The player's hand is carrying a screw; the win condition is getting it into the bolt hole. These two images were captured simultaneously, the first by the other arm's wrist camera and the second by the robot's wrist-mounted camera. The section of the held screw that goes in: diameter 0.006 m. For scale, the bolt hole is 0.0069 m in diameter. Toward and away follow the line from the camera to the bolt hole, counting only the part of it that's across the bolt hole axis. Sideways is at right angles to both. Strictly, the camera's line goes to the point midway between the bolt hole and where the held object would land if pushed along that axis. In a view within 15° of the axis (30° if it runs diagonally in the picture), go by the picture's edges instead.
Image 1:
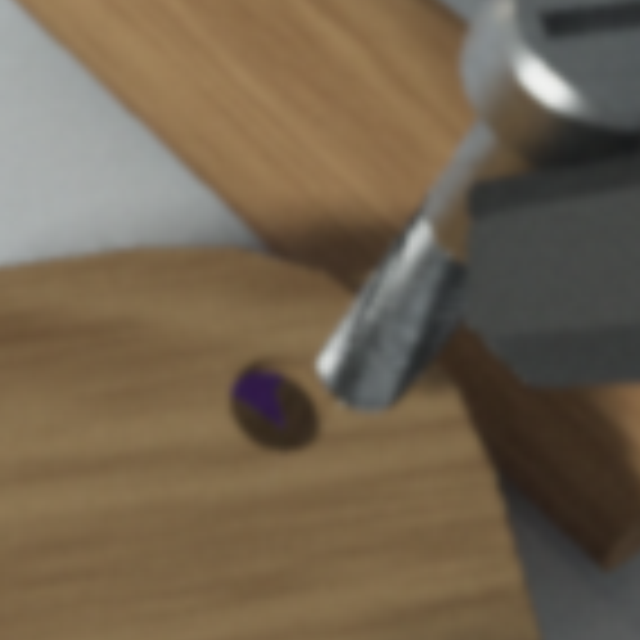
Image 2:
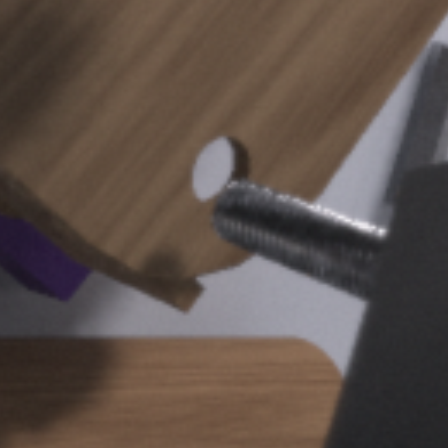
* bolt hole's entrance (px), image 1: [280, 403]
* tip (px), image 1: [363, 373]
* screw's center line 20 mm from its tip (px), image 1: [471, 223]
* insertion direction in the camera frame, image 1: [-0.07, 0.31, 0.95]
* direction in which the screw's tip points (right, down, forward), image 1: [-0.07, 0.35, 0.93]
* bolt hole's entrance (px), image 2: [222, 171]
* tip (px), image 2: [235, 209]
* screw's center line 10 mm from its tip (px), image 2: [307, 238]
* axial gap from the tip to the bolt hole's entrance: 6.6 mm
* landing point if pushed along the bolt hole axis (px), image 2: [193, 194]
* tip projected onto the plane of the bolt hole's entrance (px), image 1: [334, 410]

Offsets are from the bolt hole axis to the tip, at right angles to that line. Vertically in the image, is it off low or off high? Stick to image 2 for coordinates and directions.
Low

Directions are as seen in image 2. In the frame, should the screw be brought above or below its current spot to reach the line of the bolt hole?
Above

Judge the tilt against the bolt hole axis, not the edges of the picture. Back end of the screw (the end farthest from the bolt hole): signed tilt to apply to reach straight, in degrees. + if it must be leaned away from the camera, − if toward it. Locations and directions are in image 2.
-2°

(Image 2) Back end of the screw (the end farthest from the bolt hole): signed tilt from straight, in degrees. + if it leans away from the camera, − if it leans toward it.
2°

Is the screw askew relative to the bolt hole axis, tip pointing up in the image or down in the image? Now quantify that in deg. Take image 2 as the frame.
2 deg up

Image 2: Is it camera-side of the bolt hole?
Yes.

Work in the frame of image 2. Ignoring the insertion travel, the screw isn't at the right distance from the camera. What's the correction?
Move it farther from the camera.
